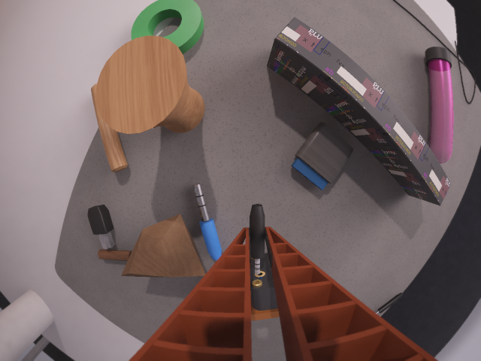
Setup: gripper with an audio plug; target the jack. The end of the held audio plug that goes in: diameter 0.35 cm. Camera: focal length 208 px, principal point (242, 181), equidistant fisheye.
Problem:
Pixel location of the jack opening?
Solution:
(259, 274)
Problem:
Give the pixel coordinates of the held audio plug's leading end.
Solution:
(257, 273)
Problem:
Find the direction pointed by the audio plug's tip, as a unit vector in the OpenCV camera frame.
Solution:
[0.03, 0.99, 0.15]
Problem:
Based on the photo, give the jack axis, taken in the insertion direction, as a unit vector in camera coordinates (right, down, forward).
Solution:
[0.14, 0.98, 0.15]
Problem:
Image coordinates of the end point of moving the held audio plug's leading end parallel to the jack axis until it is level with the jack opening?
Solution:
(257, 277)
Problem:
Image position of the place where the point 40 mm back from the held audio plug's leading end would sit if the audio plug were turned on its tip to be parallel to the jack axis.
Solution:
(249, 217)
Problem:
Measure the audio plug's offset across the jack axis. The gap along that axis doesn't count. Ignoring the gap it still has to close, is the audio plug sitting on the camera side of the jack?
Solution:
Yes
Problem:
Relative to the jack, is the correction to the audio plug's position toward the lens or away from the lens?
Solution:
Away from the lens
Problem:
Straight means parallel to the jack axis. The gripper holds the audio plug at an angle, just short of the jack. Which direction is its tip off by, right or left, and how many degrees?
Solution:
Left, 7 degrees
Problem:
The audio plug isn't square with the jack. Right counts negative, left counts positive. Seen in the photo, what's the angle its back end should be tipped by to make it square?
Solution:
7°
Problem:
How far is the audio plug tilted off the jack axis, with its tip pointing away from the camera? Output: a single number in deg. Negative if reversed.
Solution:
0
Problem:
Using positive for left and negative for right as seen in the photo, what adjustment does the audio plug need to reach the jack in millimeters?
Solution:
-2 mm
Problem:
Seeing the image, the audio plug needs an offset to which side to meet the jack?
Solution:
The right
